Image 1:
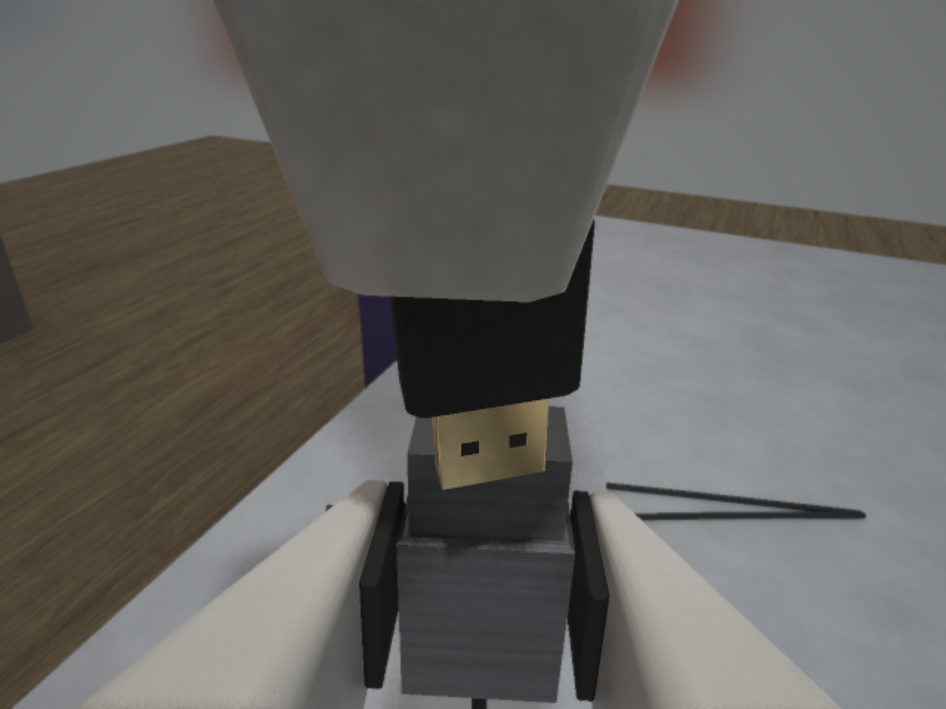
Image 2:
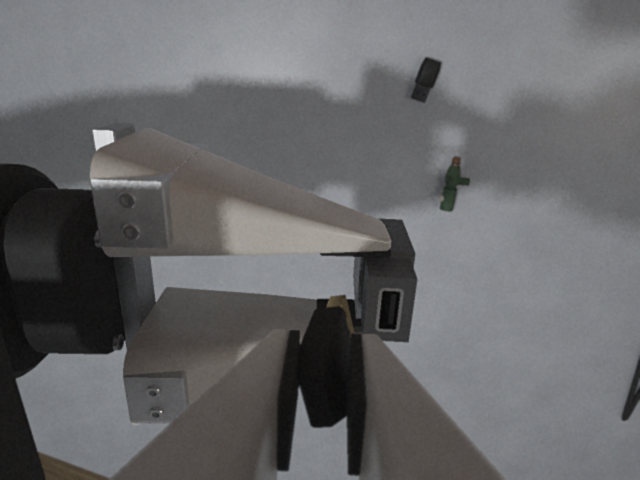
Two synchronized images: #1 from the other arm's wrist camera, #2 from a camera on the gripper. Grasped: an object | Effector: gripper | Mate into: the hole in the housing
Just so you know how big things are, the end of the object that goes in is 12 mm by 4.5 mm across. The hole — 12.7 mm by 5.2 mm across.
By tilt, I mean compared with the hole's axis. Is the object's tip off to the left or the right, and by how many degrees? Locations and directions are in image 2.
The right, 8.1°

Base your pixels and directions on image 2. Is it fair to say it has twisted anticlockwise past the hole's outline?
Yes

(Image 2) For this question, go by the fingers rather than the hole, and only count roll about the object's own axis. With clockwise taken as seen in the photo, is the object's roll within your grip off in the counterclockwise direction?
Yes

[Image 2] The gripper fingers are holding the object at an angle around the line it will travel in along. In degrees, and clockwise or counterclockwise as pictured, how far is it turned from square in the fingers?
15.2 degrees, counterclockwise

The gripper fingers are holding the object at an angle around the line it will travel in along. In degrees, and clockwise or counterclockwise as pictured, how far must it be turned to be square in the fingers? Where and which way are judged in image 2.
15.2 degrees, clockwise

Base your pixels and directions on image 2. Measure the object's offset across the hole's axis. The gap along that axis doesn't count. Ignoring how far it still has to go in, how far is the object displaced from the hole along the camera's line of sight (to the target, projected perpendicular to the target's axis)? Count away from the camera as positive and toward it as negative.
-2 mm

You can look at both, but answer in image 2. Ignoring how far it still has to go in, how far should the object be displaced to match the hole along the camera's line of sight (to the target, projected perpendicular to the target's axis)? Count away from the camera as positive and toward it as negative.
+2 mm

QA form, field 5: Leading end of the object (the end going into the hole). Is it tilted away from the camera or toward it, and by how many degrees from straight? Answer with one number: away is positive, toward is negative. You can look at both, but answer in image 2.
3.7°

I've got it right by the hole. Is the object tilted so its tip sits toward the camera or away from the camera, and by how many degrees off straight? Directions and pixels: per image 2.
Tip away from the camera, 3.7°

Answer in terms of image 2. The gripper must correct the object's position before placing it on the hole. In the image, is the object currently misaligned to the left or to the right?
To the left
